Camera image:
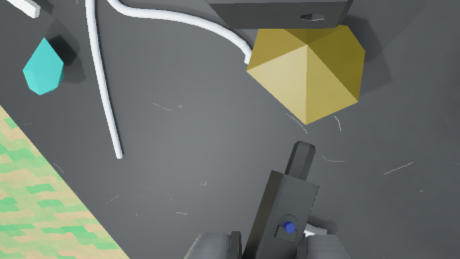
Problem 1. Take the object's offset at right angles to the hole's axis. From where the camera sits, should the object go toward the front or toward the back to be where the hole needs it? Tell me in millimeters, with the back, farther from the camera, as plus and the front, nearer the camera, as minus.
-2 mm

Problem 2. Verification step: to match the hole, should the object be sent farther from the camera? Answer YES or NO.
NO

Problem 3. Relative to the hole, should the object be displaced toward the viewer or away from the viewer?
Toward the viewer

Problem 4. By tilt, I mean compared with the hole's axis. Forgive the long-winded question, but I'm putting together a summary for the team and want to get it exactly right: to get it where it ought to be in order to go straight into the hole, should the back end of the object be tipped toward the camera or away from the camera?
Away

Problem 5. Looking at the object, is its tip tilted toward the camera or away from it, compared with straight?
away

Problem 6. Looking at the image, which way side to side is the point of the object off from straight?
Right

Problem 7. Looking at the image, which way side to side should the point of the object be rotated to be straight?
Left

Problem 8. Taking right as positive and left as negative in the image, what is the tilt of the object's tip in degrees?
16°
